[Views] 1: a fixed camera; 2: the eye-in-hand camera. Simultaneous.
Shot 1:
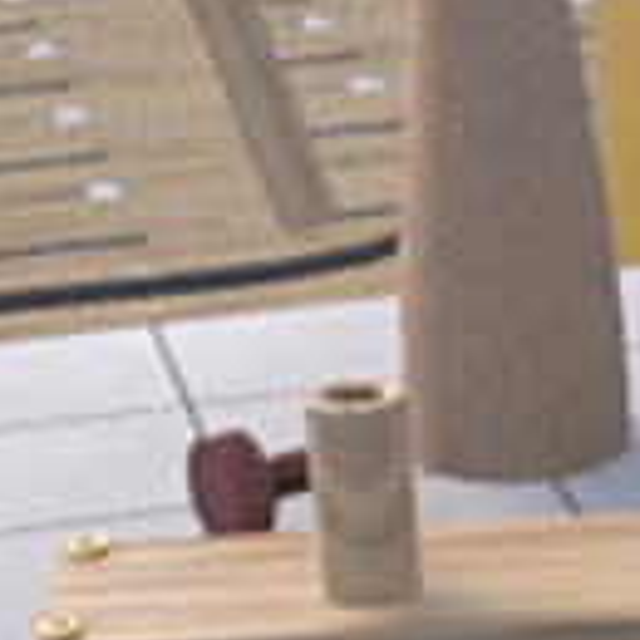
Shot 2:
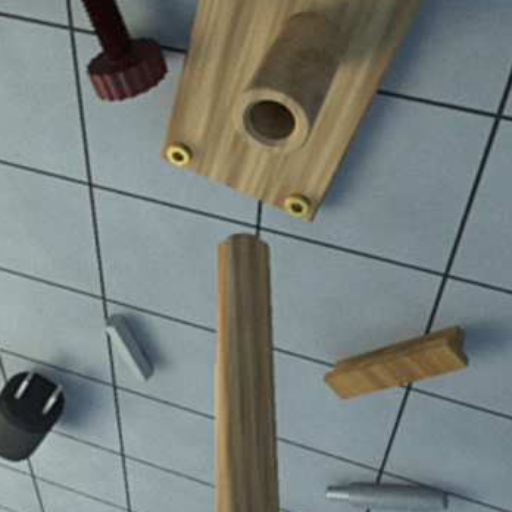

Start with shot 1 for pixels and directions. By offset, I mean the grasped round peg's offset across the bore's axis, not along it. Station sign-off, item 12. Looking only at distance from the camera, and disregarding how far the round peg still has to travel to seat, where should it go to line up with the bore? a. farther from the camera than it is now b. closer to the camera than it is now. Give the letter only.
a
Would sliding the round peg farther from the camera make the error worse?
No
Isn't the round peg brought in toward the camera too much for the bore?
Yes
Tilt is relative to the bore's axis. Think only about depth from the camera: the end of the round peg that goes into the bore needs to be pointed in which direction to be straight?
Toward the camera
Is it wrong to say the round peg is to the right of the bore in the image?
Yes
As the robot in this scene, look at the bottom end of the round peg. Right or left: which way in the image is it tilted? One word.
right
